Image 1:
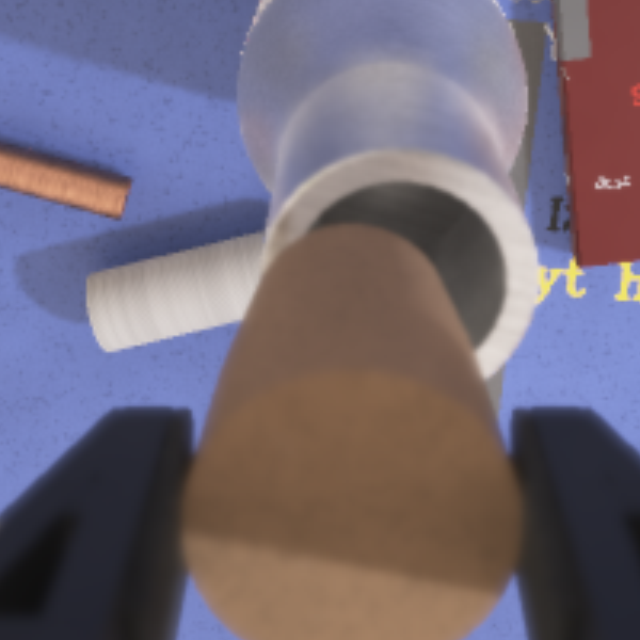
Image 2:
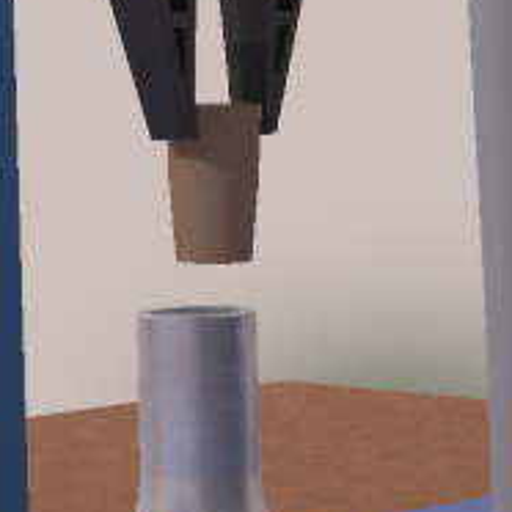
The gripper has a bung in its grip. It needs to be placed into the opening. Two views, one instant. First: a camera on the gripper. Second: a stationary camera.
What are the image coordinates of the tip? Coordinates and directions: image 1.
(350, 316)
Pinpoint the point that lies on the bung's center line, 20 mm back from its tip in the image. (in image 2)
(213, 178)
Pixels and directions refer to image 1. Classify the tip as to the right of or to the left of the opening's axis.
left
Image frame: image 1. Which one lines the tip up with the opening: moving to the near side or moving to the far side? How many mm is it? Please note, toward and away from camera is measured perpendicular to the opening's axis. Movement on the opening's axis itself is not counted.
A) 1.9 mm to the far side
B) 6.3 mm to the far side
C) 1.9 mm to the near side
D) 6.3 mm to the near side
A
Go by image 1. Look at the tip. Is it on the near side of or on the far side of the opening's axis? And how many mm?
near side, 1.9 mm
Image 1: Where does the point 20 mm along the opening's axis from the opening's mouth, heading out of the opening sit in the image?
(407, 370)
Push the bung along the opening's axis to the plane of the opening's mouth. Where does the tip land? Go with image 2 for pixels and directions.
(215, 309)
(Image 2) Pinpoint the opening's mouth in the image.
(196, 311)
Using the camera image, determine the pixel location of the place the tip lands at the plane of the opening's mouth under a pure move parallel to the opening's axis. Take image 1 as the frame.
(350, 269)
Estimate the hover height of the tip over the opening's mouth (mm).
12.0 mm
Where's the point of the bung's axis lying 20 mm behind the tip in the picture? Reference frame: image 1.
(351, 411)
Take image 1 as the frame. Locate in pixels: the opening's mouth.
(399, 283)
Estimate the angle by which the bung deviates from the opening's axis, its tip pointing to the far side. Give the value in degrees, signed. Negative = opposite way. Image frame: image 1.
2
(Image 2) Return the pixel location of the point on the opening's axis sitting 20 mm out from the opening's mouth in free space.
(194, 228)
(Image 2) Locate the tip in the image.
(214, 260)
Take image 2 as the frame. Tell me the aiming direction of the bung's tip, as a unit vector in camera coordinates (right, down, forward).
[0.00, 1.00, 0.08]
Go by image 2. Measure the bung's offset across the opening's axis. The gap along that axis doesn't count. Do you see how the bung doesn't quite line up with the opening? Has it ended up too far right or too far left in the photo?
It's ended up too far right.
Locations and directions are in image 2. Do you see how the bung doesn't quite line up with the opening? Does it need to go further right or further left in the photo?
It needs to go further left.
